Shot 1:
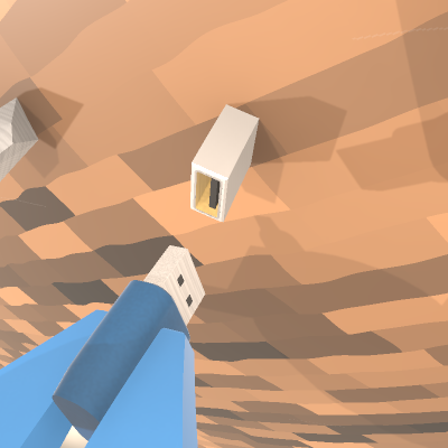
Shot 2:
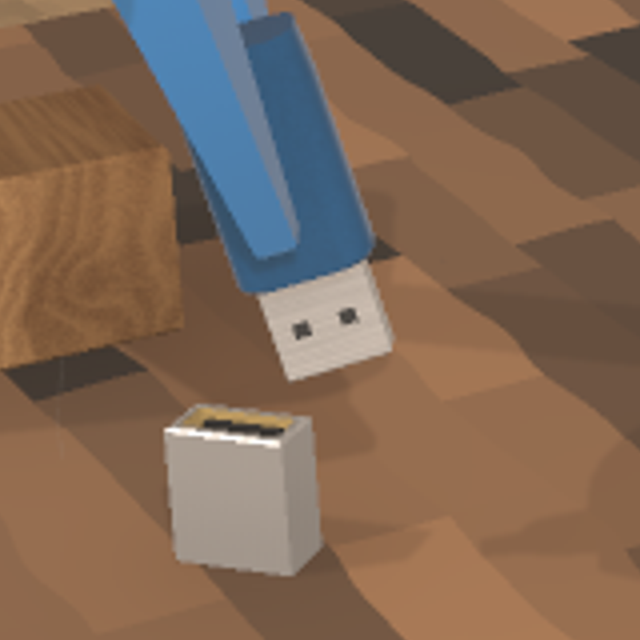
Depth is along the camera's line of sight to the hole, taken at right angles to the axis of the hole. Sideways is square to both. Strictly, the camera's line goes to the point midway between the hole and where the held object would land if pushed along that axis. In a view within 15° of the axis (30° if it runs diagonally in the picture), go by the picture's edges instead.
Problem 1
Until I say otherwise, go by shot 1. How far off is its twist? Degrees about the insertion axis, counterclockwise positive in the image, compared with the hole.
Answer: +25

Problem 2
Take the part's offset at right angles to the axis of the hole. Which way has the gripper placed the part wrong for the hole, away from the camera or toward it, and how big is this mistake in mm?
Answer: Away from the camera, 14 mm.

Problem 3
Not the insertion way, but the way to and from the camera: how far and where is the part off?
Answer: 14 mm too far from the camera

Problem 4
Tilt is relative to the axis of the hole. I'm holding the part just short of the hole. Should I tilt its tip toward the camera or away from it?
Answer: Toward the camera.

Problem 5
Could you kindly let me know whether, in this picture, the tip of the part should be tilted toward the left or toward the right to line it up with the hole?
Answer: The tip should be tilted toward the left.

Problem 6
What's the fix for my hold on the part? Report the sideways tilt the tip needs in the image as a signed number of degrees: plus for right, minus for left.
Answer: -8°

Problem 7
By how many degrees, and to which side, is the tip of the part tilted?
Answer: 8° to the right
